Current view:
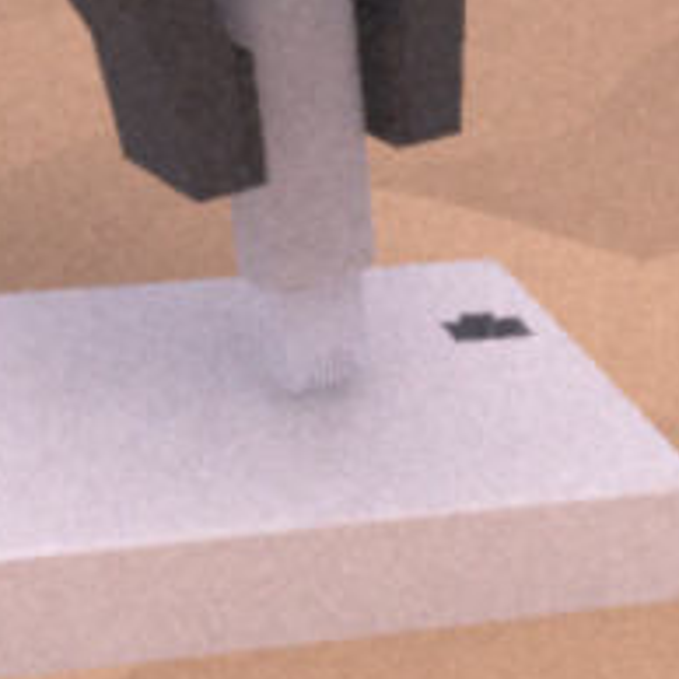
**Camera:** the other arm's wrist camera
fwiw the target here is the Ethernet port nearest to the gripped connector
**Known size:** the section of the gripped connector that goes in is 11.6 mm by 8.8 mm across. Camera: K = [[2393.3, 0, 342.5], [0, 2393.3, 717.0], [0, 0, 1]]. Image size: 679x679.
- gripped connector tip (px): x=320, y=375
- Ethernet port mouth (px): x=487, y=329
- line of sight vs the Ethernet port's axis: 67°
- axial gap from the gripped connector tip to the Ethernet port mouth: 2.0 mm
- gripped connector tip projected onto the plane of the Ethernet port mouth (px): x=319, y=389
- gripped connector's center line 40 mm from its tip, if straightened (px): x=336, y=75
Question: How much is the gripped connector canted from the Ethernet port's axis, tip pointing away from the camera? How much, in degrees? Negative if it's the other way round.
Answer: -1
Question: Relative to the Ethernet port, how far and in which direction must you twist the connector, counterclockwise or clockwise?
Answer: Twist it 10° clockwise.
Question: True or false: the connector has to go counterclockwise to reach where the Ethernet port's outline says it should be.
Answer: False.
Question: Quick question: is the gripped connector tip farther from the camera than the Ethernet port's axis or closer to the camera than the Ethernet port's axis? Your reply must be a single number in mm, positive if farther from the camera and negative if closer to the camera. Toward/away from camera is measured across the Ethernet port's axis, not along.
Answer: -23.7
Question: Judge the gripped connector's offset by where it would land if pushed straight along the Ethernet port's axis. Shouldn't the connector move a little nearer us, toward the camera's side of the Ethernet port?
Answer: No
